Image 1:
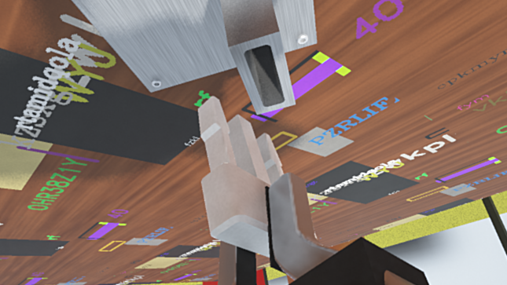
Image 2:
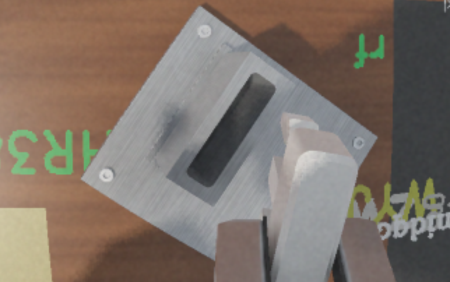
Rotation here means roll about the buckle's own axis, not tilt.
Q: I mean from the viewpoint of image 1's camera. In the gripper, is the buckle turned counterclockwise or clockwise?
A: Clockwise
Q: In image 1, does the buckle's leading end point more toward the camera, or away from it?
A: Away
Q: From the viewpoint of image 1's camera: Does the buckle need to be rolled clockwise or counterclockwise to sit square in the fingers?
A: Counterclockwise
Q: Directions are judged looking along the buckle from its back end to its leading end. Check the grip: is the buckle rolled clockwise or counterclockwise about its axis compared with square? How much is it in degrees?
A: Clockwise, 11°
